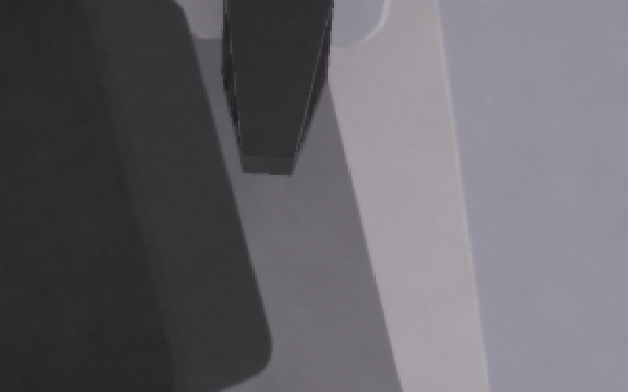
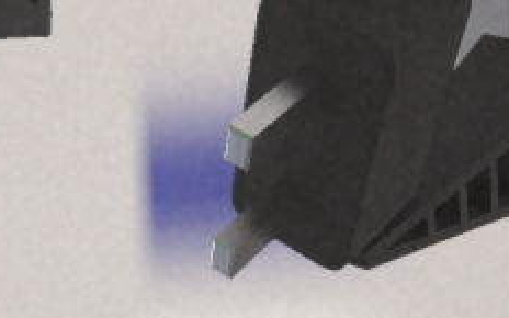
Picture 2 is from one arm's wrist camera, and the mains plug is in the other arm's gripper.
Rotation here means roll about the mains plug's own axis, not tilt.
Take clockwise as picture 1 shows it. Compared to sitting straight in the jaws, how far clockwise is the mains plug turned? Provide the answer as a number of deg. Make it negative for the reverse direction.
-17.1
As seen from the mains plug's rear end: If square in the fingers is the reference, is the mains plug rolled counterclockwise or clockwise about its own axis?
counterclockwise
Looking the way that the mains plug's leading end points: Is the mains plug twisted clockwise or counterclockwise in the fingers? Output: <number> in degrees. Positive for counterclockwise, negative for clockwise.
17.1
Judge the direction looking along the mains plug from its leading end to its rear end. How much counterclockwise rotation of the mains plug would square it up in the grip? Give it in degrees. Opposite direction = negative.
17.1
